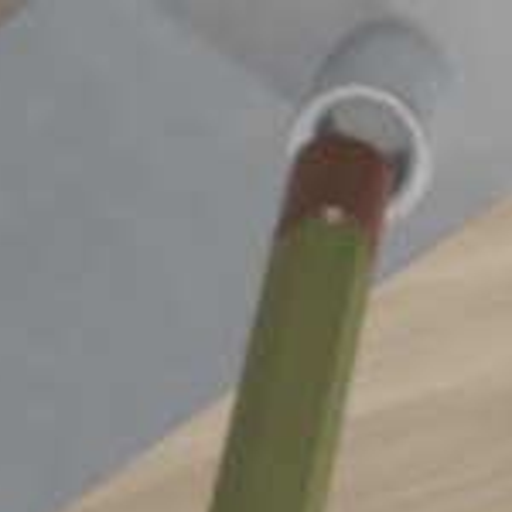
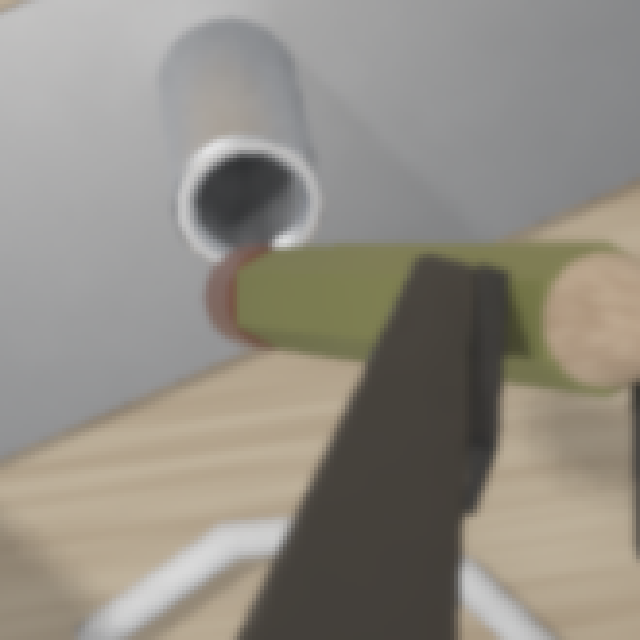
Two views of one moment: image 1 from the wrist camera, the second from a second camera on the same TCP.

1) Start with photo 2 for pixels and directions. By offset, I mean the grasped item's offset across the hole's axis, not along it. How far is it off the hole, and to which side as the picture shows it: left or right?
1.0 mm to the left
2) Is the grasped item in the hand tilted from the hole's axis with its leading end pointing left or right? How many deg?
Left, 12 degrees
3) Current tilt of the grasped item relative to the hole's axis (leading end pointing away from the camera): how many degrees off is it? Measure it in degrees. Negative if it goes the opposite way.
24
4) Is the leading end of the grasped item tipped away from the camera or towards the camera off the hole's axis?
Away
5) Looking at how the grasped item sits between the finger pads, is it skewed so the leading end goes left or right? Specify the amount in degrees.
Left, 10 degrees
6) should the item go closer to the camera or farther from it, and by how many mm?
closer to the camera, 2.1 mm
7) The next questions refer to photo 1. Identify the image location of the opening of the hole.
(356, 157)
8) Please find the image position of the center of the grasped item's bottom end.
(342, 166)
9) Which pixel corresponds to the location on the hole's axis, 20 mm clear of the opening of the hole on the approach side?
(331, 215)
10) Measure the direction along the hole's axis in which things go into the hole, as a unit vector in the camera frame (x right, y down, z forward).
[0.15, -0.46, 0.88]
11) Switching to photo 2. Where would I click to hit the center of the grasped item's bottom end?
(252, 295)
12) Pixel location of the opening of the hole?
(249, 205)
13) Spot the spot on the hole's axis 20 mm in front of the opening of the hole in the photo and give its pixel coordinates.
(267, 309)
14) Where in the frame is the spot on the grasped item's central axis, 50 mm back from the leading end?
(412, 306)
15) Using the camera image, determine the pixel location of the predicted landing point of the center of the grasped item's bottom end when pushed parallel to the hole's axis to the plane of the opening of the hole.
(241, 228)
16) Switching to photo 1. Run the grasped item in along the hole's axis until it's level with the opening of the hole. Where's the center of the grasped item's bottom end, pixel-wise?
(359, 131)
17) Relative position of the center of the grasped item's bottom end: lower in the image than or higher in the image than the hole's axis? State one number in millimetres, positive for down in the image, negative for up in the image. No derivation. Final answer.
-2.3
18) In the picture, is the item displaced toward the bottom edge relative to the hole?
No
